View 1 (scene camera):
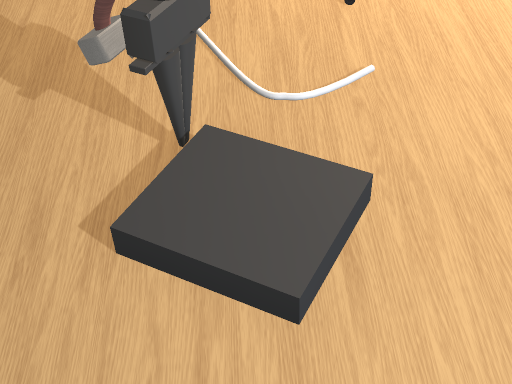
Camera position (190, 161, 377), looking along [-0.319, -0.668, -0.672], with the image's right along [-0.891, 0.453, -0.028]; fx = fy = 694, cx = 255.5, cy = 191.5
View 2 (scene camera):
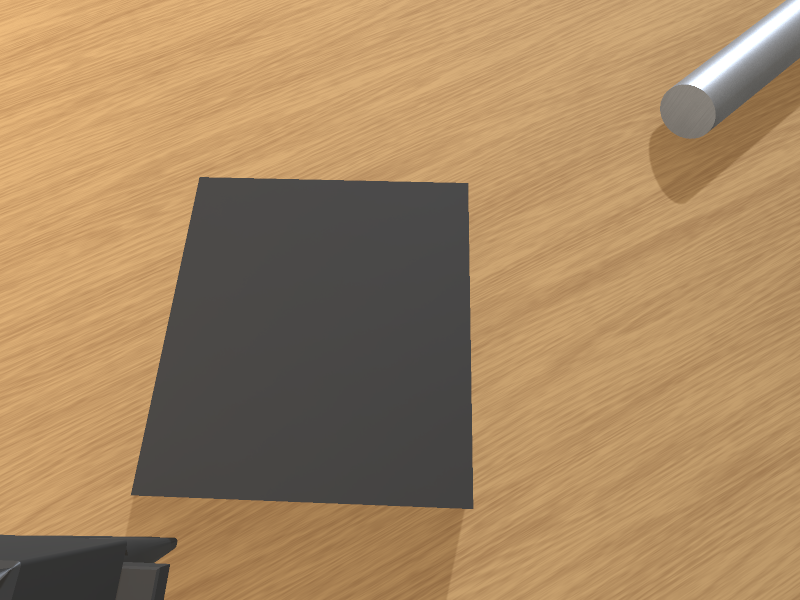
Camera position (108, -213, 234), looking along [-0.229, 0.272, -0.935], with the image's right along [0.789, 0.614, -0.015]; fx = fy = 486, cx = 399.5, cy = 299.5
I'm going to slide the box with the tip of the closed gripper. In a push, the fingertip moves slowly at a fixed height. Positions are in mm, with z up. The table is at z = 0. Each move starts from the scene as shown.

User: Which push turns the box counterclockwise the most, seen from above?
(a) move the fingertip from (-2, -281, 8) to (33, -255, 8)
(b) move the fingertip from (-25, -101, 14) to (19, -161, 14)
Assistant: (a)

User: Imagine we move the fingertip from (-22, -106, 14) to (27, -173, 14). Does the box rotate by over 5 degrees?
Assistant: No.

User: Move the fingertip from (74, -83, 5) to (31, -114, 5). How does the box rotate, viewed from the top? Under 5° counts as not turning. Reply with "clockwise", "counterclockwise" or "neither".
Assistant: counterclockwise
